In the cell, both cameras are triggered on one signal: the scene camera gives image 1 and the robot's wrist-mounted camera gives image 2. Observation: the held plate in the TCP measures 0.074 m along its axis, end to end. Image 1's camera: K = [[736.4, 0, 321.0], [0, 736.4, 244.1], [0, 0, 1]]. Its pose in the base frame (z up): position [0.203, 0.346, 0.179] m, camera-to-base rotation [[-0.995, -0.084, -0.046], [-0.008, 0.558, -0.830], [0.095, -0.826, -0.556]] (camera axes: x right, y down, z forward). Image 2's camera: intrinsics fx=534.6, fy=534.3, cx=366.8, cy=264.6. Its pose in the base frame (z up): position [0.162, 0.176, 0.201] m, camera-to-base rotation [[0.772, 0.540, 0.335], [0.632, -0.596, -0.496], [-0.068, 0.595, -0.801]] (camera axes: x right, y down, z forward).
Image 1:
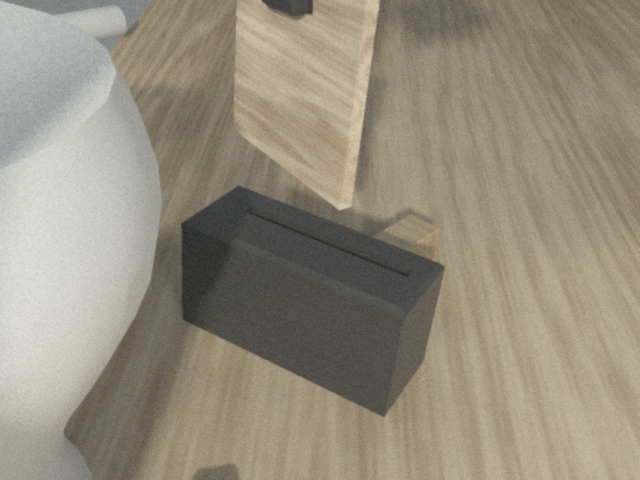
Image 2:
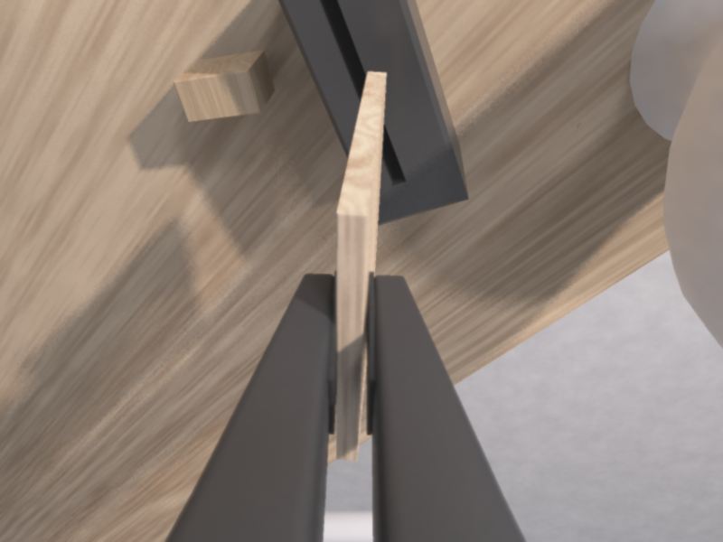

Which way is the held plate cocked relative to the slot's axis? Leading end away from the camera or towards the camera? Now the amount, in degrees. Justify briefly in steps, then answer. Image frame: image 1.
If it were straight, the held plate would be seen about 62° from end-on
It's seen about 62° from end-on
Its tail end leans 62 - 62 = 0°
So: 0°

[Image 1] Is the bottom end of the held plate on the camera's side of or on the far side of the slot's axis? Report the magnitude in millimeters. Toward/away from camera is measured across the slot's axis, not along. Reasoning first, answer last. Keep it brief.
Image 1: leading end at (287, 165), slot at (325, 239)
Image 2: leading end at (371, 183), slot at (363, 93)
Let g be the gap along the axis, d the offset away from image 1's camera, and s the offset to the right in image 1
s ≈ -16.3 mm
In image 1 it looks 24.8 mm out along the axis: 0.84 g + 0.55 d + 0.02 s = 24.8
In image 2 it looks 25.1 mm out along the axis: 0.33 g + 0.83 d - 0.45 s = 25.1
Solving: g = 21.5 mm, d = 12.9 mm
So: 12.9 mm to the far side

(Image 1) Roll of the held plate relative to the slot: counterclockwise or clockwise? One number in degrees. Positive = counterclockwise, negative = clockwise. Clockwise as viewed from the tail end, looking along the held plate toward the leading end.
-23
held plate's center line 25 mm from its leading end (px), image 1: (292, 100)
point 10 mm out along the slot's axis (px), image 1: (328, 215)
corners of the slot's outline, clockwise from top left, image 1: (244, 211), (252, 205), (413, 269), (407, 277)
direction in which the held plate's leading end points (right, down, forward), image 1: [-0.10, 0.83, 0.56]
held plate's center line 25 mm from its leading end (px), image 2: (366, 227)
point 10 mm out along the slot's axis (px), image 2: (361, 104)
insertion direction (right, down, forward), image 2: [0.07, -0.59, 0.80]
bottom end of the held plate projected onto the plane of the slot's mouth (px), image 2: (375, 153)
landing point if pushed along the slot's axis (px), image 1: (283, 216)
